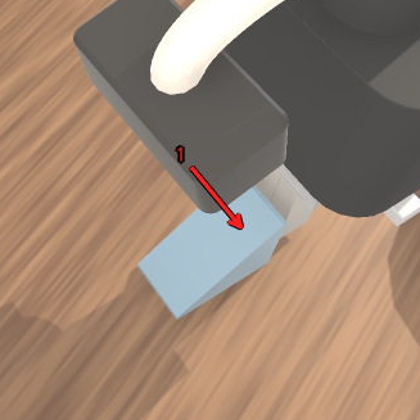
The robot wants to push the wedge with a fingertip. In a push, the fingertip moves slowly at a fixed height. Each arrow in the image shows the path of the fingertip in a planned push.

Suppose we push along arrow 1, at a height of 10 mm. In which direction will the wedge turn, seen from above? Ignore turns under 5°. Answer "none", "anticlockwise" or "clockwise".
clockwise

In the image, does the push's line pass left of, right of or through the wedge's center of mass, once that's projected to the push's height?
Right of it

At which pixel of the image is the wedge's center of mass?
[220, 243]

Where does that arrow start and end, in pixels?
From [192, 168] to [240, 226]
